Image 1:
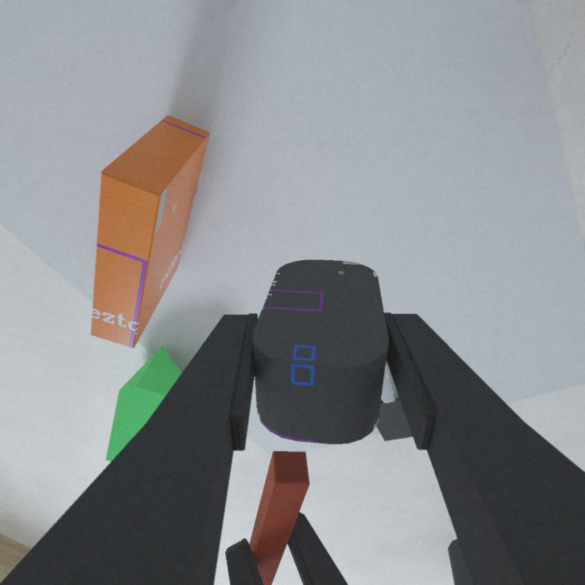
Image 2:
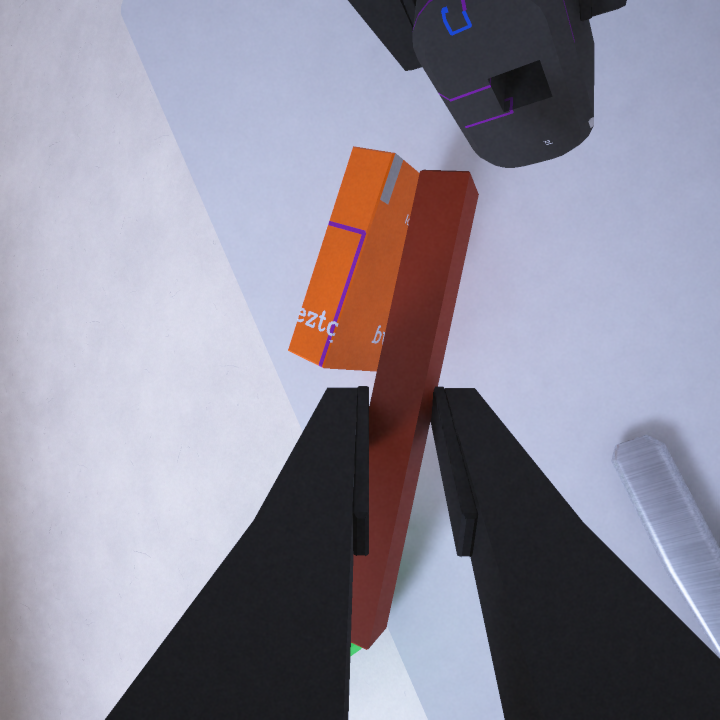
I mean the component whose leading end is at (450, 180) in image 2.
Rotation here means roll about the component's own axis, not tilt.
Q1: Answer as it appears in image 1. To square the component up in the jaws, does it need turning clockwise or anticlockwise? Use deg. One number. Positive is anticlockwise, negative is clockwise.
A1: +22
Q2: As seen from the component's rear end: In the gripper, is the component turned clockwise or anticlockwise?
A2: Anticlockwise
